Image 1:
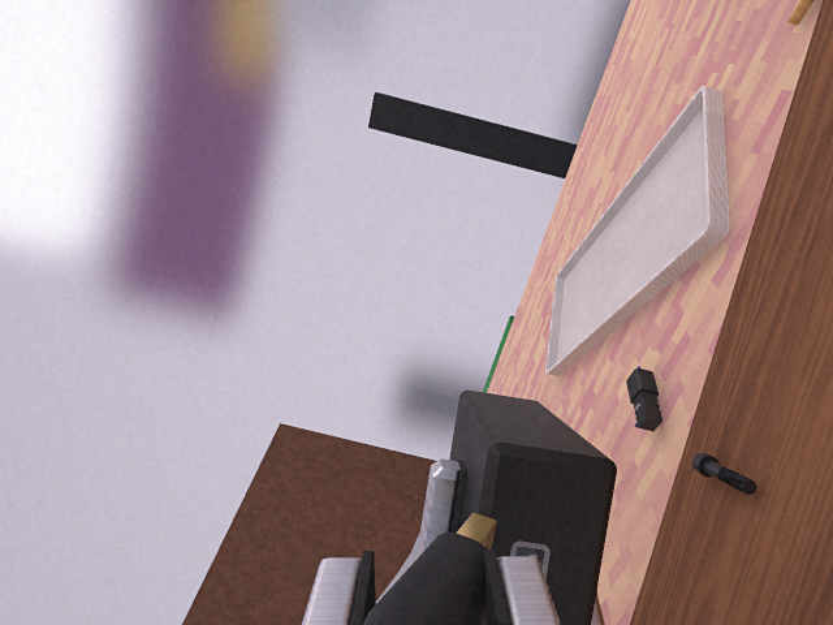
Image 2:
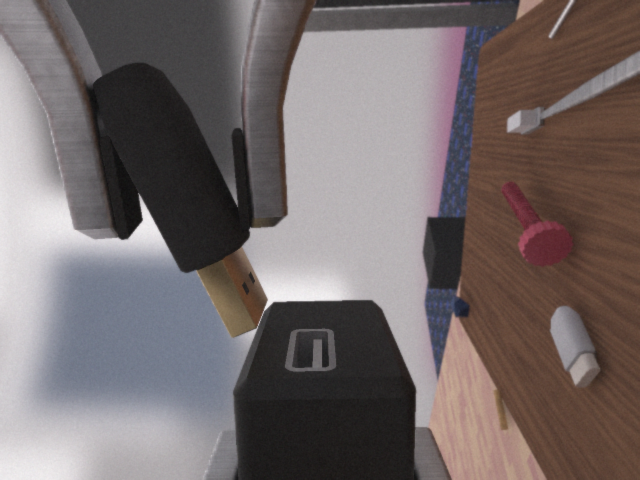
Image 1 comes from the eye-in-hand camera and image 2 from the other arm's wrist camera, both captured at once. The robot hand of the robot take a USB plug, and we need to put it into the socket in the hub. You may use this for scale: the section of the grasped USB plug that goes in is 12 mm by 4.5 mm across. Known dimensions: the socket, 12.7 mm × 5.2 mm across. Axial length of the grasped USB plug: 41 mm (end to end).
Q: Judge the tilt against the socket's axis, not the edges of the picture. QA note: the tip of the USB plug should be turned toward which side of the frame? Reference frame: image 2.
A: Left

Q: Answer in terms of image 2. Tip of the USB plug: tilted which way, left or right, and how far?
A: 23° to the right

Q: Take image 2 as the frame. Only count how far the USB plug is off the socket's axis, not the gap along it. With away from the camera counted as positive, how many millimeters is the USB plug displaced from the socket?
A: 7.1 mm

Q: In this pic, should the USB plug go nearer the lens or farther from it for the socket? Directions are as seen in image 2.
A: Nearer

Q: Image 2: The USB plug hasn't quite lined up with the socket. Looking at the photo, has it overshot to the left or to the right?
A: It has overshot to the left.

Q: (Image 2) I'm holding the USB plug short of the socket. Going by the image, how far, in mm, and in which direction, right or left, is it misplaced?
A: 9.2 mm, left

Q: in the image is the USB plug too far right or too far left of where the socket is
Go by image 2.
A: too far left
